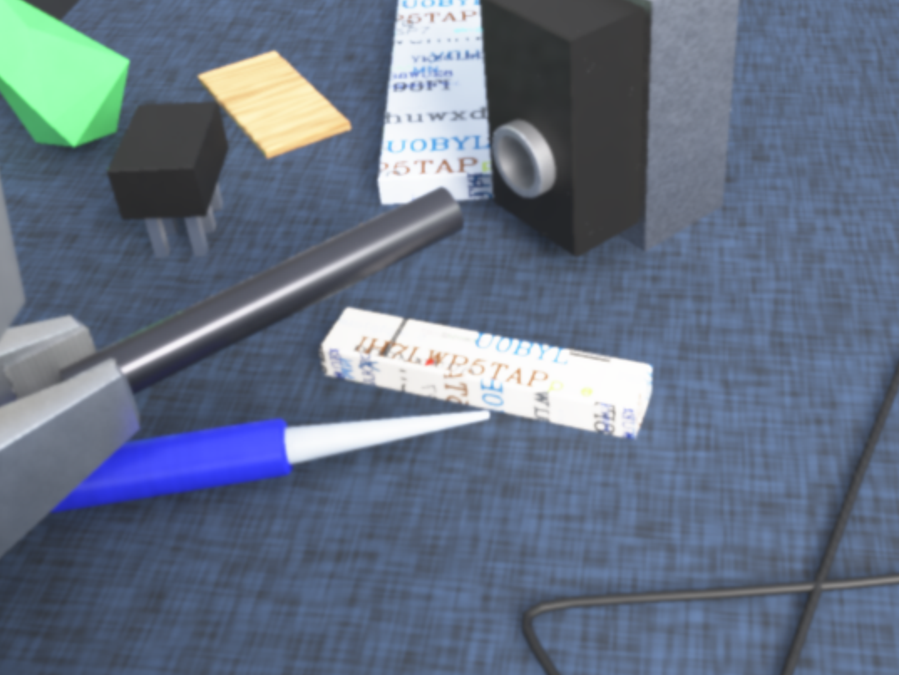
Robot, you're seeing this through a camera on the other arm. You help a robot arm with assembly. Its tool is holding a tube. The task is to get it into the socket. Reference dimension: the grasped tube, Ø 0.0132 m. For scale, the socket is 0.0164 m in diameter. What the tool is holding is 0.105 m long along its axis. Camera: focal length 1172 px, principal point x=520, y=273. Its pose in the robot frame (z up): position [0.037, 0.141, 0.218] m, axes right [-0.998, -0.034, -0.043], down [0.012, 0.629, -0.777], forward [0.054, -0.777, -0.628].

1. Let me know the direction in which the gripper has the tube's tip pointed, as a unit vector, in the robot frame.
[-0.81, -0.58, 0.08]
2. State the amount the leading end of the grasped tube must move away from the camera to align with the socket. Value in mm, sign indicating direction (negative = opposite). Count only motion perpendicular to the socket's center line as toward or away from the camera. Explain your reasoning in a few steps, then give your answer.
Tip at x=450, y=208, socket at x=516, y=162
Gap along the axis ≈ 26.8 mm
Pushed straight in, it lands at x=526, y=169
Its miss has a component of 6.7 px towards the camera
Scale that way ≈ 1.86 px/mm
Offset = 6.7 / 1.86 = 3.6 mm
Answer: 3.6
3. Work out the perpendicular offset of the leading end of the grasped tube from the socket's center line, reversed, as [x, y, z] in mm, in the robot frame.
[3.2, -3.5, -0.1]
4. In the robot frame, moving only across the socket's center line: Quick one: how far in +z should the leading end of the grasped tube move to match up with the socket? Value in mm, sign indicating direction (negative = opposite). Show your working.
Move down in the image ≈ -3.0 mm, along [-0.43, 0.48, -0.76]
Move away from the camera ≈ 3.6 mm, along [0.51, -0.56, -0.65]
z: -3.0 × -0.76 + 3.6 × -0.65 = -0.1 mm
Answer: -0.1
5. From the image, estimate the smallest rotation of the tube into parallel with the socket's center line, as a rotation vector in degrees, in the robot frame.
[3, -3, 6]
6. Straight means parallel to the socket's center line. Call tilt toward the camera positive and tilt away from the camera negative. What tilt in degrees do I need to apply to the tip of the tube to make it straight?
-8°
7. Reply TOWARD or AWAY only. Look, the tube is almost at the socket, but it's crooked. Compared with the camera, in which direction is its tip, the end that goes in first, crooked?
TOWARD
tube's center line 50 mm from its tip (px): x=282, y=291
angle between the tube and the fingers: 8 deg
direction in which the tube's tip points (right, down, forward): [0.83, -0.44, 0.36]
